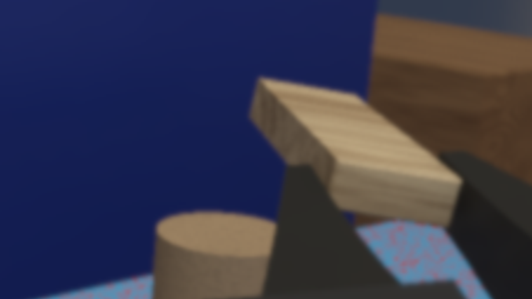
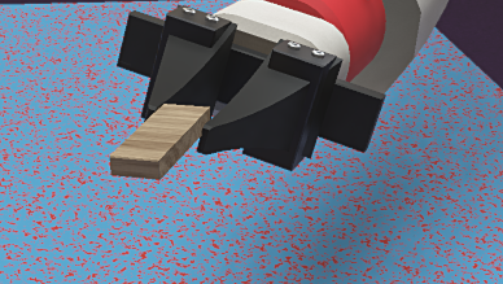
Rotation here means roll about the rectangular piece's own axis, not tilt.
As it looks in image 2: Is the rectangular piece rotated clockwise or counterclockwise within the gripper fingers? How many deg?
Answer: 15° counterclockwise
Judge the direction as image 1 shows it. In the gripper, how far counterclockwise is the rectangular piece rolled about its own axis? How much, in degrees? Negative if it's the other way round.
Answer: -15
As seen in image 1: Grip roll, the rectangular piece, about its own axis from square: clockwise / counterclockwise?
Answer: clockwise
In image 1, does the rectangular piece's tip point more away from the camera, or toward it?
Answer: away
